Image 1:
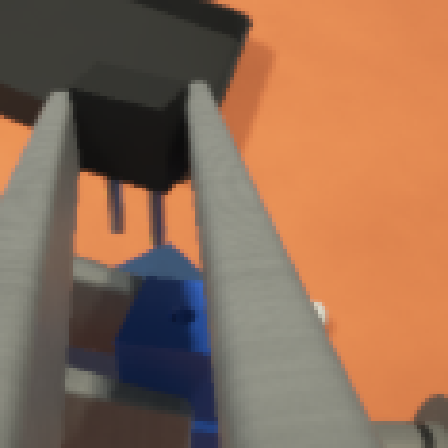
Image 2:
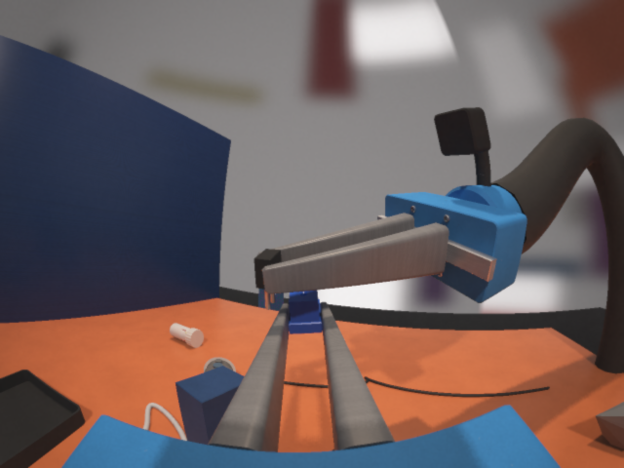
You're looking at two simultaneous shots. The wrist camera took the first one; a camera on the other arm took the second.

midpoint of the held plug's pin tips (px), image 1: (138, 234)
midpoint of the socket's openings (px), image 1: (209, 316)
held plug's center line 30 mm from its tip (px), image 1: (128, 89)
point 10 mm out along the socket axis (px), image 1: (206, 266)
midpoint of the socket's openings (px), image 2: (303, 290)
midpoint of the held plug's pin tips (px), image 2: (270, 305)
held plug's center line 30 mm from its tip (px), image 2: (268, 255)
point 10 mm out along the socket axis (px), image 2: (302, 276)
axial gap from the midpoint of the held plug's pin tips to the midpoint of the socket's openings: 1.0 mm
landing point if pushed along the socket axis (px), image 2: (270, 306)
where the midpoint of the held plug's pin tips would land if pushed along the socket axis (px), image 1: (138, 239)

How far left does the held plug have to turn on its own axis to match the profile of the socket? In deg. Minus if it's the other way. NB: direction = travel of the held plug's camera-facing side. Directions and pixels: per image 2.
-12

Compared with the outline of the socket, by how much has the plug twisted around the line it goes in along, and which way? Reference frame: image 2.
Clockwise, 12°.

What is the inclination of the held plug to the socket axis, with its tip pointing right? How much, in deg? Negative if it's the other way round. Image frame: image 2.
-4

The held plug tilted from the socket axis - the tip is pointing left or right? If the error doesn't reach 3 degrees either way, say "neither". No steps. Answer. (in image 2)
left

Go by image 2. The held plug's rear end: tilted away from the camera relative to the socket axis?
yes

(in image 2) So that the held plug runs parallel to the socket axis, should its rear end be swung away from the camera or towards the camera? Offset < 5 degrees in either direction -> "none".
none

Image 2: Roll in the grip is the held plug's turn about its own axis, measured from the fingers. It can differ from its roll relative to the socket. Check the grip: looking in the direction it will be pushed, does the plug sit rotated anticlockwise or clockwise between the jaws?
It sits rotated clockwise between the jaws.

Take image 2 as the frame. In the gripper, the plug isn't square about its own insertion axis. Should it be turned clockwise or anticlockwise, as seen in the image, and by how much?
anticlockwise, 29°

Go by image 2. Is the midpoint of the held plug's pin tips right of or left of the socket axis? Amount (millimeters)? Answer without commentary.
left, 20.6 mm

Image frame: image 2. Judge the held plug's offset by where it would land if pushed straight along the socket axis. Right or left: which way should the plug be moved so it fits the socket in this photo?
right

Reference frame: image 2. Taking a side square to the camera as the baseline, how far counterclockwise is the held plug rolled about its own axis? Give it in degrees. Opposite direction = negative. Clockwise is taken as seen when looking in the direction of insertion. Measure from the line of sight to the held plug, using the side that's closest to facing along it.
-21

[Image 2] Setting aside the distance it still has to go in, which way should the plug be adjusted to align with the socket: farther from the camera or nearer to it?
Farther

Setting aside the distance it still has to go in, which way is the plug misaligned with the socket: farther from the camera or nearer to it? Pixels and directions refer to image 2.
Nearer
